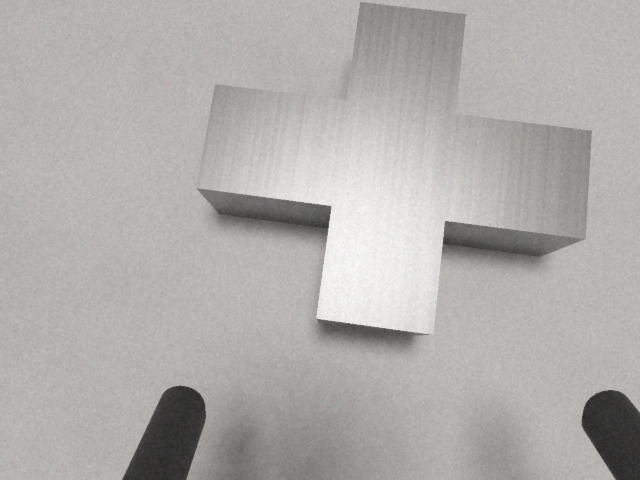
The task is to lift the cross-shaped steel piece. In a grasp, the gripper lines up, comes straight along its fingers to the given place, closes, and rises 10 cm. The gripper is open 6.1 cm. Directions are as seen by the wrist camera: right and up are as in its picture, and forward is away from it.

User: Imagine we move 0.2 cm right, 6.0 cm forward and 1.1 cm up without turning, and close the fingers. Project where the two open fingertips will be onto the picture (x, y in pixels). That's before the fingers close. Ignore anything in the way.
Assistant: [258, 300] and [484, 301]

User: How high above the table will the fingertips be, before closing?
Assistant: 1.1 cm

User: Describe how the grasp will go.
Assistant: It swings in the fingers, since they grip too far from its center of mass.
